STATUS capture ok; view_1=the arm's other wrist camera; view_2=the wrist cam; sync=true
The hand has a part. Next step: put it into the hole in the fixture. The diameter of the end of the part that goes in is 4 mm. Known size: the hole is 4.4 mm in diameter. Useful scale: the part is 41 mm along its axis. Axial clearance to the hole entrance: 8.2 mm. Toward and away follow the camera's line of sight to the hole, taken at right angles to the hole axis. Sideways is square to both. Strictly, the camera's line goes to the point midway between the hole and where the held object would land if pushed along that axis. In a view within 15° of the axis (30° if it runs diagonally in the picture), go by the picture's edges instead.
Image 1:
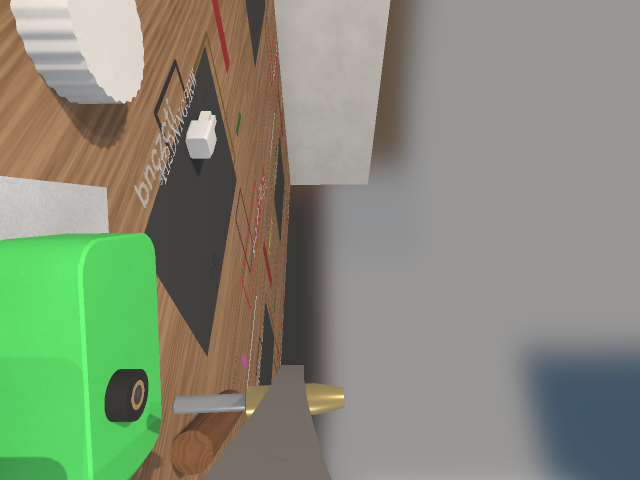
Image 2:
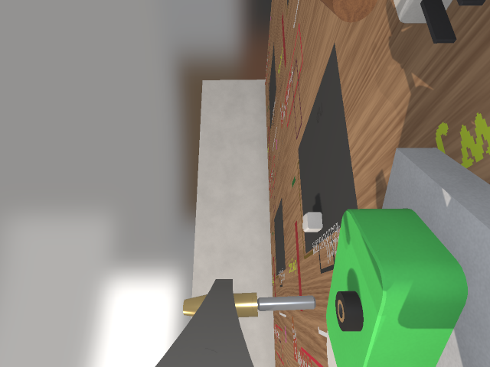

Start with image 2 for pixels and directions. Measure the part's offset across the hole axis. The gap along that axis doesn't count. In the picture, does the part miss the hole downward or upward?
It misses upward in the picture.

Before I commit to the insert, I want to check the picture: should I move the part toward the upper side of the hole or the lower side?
Move it toward the lower side in the picture.

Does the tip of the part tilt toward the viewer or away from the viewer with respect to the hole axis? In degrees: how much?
toward, 2°

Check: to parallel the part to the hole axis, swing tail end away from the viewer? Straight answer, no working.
no

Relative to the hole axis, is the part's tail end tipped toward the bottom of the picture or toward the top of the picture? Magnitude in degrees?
down, 2°

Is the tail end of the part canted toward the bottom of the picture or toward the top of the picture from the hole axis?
down

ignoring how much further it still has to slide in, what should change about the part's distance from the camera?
make it farther

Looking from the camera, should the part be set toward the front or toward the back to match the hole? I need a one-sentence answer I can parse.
It should be set toward the back.

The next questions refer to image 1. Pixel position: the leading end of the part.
(174, 405)

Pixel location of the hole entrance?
(138, 394)

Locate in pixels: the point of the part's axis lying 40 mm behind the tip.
(340, 397)

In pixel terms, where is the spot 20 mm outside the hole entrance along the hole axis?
(221, 394)

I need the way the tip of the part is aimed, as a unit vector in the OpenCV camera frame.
[-1.00, 0.05, 0.01]

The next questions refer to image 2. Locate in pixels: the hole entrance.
(340, 310)

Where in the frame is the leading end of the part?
(315, 302)

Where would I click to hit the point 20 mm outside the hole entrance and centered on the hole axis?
(277, 311)

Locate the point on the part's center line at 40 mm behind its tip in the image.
(187, 307)

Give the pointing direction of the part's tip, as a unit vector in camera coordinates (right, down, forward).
[1.00, -0.05, -0.02]

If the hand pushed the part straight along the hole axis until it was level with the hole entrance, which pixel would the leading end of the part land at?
(341, 301)

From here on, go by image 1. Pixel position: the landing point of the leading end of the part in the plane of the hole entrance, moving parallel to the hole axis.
(140, 405)
